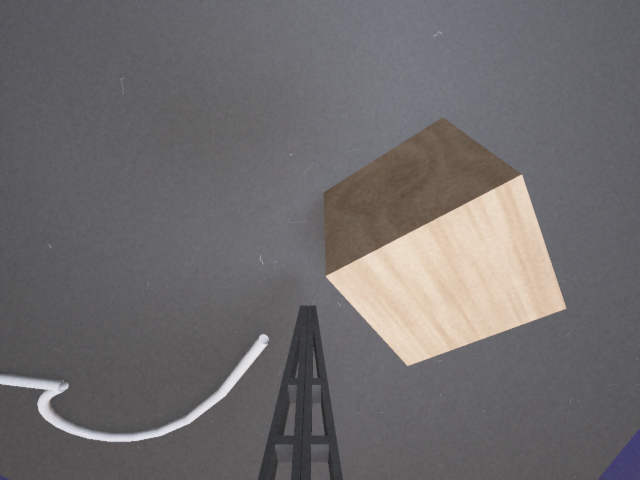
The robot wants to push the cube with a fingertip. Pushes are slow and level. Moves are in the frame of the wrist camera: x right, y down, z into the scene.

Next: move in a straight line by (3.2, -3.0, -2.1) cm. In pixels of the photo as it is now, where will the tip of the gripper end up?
(407, 234)

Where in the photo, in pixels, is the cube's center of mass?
(425, 240)

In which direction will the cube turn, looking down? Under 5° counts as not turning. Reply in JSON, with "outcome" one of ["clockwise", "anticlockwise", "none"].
{"outcome": "clockwise"}
